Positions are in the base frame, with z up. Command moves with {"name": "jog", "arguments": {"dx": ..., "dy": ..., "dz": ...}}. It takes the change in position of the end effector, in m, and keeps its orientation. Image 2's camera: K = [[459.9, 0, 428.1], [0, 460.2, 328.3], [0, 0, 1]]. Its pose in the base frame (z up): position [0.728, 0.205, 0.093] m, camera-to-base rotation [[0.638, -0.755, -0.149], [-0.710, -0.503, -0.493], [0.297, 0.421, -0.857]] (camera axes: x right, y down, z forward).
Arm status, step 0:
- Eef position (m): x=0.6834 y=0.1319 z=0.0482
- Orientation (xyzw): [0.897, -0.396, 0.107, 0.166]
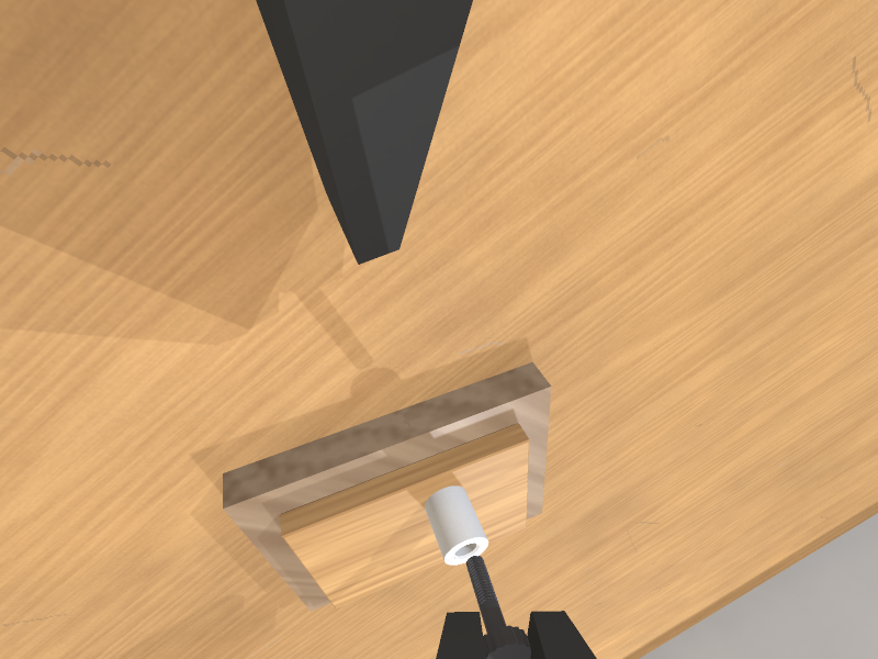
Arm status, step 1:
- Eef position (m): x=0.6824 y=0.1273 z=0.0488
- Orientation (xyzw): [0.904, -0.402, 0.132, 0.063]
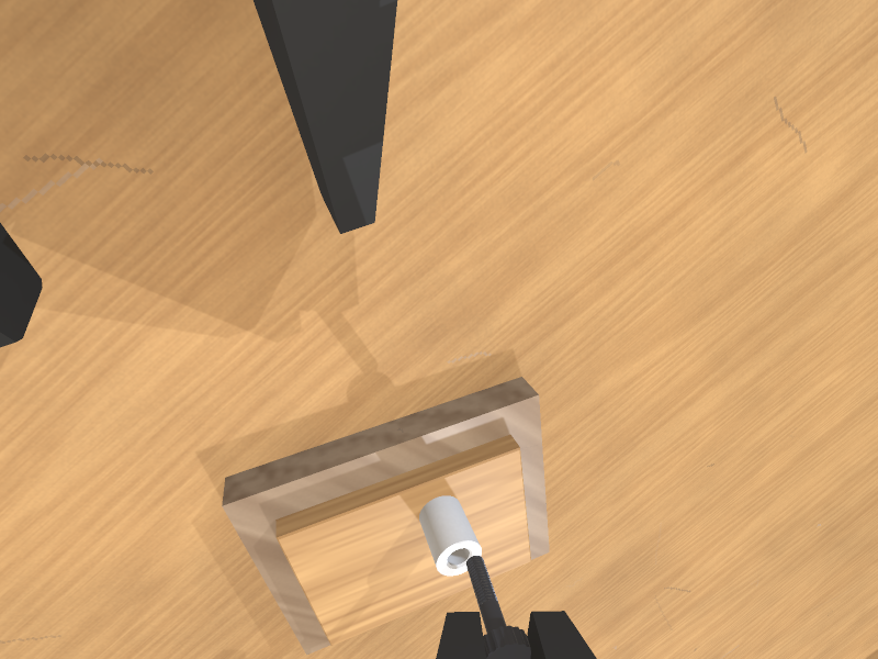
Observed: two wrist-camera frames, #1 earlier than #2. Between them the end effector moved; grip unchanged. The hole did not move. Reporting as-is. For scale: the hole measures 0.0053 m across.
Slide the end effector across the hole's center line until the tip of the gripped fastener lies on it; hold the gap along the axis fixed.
{"name": "jog", "arguments": {"dx": -0.0034, "dy": -0.0003, "dz": 0.0000}}
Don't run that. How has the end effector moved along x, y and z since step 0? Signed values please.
x=-0.0010 y=-0.0046 z=0.0006
